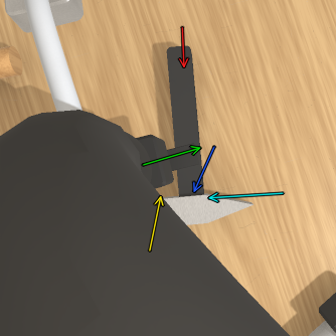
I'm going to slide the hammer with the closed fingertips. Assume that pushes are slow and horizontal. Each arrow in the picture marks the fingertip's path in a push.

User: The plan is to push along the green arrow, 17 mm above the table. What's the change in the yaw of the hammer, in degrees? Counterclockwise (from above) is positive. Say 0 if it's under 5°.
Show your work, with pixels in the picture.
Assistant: The push goes from (143, 164) to (199, 148).
In the picture, it goes mostly right.
The center of mass is at (189, 201).
The push's line passes above the center of mass.
Pushing right, above the center of mass, turns it clockwise.
Answer: -29
